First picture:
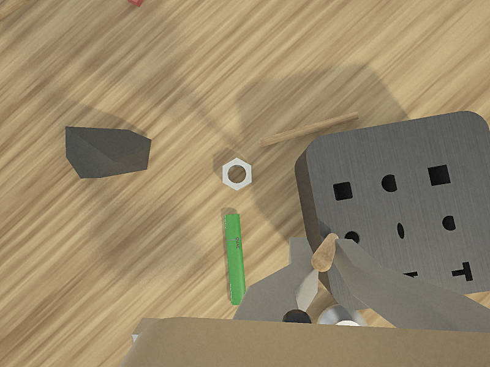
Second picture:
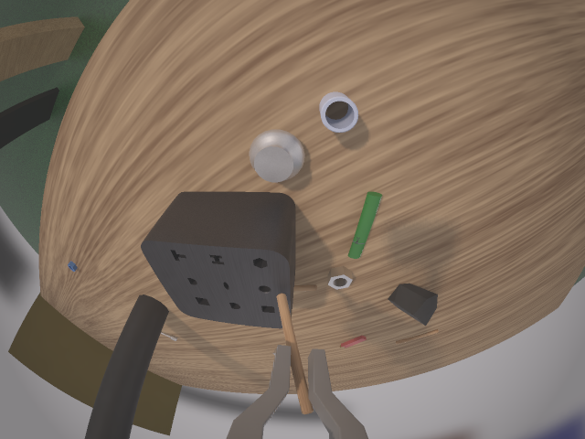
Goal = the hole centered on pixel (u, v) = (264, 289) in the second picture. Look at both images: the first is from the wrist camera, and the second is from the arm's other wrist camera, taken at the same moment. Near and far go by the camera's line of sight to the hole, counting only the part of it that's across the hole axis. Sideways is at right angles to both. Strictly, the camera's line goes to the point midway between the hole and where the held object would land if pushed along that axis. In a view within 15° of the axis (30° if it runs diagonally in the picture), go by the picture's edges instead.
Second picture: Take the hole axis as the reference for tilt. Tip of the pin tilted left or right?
Left
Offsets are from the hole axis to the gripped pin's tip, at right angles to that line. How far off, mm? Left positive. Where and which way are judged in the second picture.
-10.1 mm
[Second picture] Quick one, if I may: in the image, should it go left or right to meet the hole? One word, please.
left
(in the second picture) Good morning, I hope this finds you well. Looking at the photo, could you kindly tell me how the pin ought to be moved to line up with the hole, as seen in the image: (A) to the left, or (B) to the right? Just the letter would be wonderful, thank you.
A
